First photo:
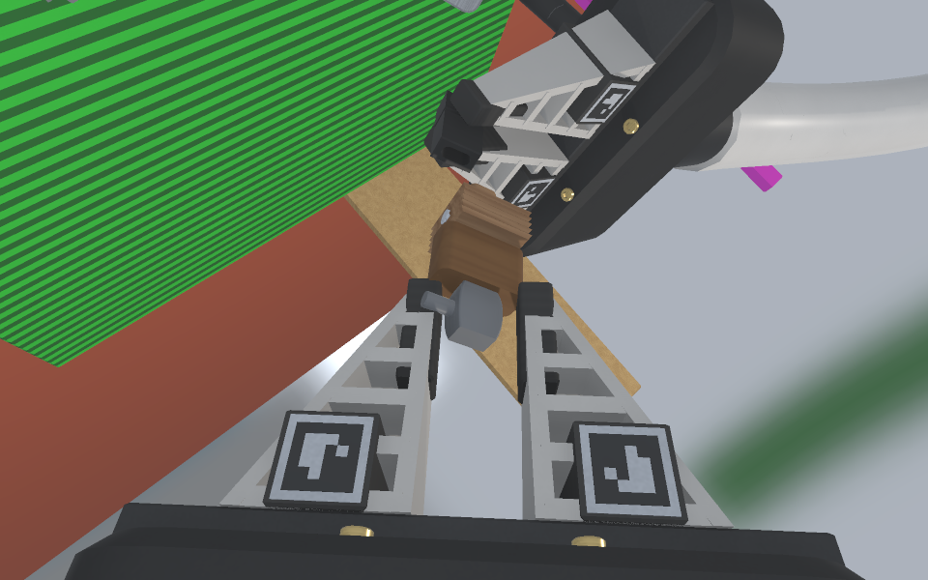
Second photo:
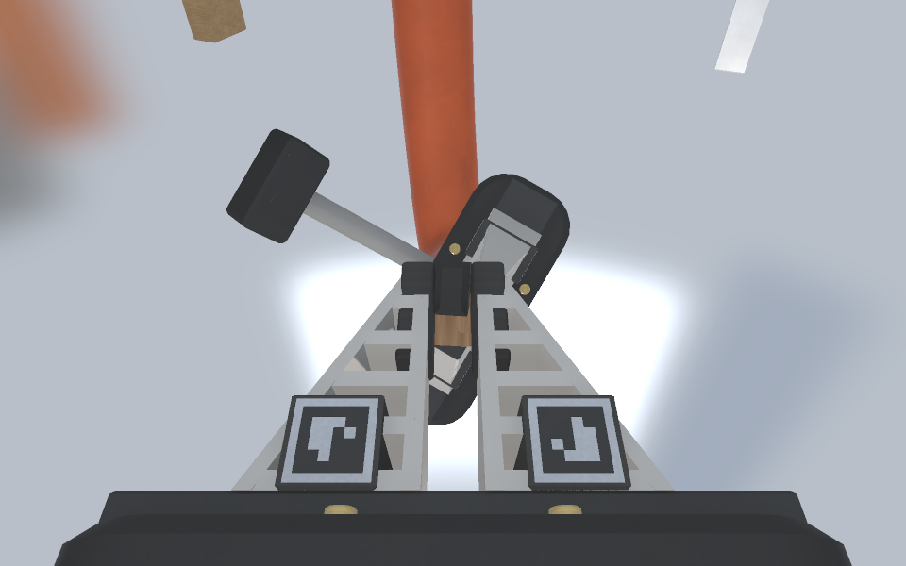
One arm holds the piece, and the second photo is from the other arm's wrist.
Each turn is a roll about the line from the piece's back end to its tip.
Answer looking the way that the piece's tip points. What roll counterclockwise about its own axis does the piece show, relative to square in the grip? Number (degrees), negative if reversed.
-28
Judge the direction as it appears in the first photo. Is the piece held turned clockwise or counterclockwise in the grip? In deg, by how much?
Clockwise, 28 degrees
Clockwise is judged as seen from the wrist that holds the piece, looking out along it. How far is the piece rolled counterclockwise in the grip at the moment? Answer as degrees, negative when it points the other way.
-28
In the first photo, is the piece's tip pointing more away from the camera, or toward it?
Away
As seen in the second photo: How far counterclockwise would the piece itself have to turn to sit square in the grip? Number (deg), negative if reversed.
-28
